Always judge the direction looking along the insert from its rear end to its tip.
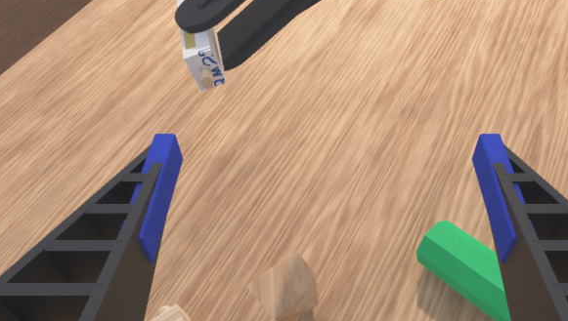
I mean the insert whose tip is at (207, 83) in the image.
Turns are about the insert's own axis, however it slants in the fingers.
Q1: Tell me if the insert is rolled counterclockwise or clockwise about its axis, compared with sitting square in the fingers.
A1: counterclockwise
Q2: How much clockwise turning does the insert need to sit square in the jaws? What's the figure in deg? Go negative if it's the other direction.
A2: 7
